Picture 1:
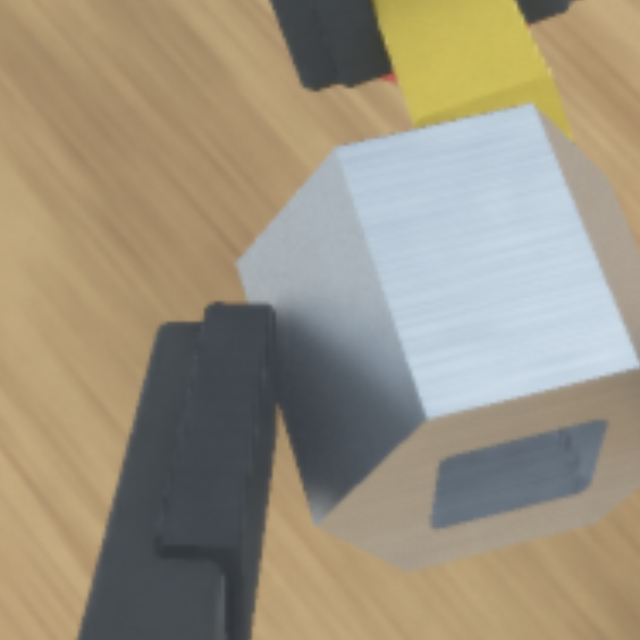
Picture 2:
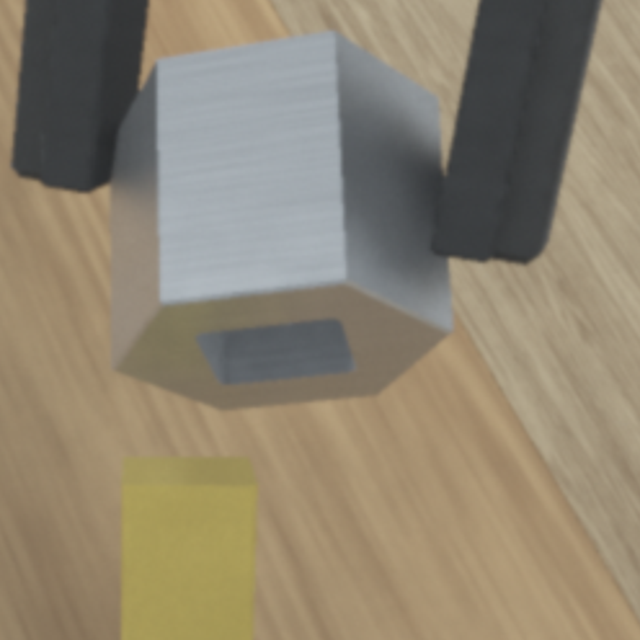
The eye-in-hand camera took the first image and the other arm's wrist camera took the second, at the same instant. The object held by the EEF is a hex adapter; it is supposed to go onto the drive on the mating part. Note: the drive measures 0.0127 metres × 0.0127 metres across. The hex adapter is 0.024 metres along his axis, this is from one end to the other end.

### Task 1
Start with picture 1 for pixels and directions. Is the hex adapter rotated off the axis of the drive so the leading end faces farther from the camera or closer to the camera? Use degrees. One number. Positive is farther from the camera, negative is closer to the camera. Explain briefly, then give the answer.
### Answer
Leading end at [423, 216]
20 mm back along its center line: [501, 431]
If it were straight, that would be at [464, 344]
The difference has a component of 116.5 px farther from the camera
At about 11.18 px/mm, that's 116.5 / 11.18 = 10.4 mm
Its back end leans asin(10.4 / 20) = 31° that way, so its leading end points closer to the camera
So: -31
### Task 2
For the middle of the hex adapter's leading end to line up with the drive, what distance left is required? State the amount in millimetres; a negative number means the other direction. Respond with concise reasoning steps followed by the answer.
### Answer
Leading end at [423, 216], drive at [502, 158]
Gap along the axis ≈ 12.0 mm
Pushed straight on, it lands at [402, 151]
Its miss has a component of 91.2 px left
Scale that way ≈ 11.55 px/mm
Offset = 91.2 / 11.55 = 7.9 mm
So: -7.9
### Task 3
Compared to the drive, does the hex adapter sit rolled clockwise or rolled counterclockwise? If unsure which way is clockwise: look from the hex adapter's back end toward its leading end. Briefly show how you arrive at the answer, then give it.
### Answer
Across its leading end, its midline runs from [247, 256] to [595, 176]
Matched to the drive, that would run from [252, 277] to [595, 154]
So it's rolled about 14° clockwise
So: clockwise
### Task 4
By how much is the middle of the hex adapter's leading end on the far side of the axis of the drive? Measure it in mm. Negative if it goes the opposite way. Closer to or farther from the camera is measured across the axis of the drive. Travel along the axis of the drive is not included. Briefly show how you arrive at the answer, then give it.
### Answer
Picture 1: leading end at [423, 216], drive at [502, 158]
Picture 2: leading end at [277, 353], drive at [187, 470]
Let g be the gap along the axis, d the offset away from picture 1's camera, and s the offset to the right in picture 1
s ≈ -7.9 mm
In picture 1 it looks 2.0 mm out along the axis: 0.48 g + 0.88 d + 0.04 s = 2.0
In picture 2 it looks 10.9 mm out along the axis: 0.98 g + 0.22 d - 0.01 s = 10.9
Solving: g = 11.9 mm, d = -3.9 mm
So: -3.9
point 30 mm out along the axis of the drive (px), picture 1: [576, 337]
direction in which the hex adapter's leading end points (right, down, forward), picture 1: [-0.27, -0.79, 0.56]
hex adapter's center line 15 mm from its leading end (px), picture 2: [272, 205]
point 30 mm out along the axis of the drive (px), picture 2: [192, 151]
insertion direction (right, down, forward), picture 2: [0.01, 0.96, 0.28]
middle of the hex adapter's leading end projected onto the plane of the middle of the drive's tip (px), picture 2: [273, 479]
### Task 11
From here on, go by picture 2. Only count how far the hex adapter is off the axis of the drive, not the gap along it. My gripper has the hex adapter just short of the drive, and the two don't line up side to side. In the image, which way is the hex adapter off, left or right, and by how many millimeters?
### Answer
Right, 8.2 mm
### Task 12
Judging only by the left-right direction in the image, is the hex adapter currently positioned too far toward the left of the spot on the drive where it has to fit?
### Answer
No
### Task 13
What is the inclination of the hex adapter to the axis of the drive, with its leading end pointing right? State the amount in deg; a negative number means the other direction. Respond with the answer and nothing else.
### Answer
+3
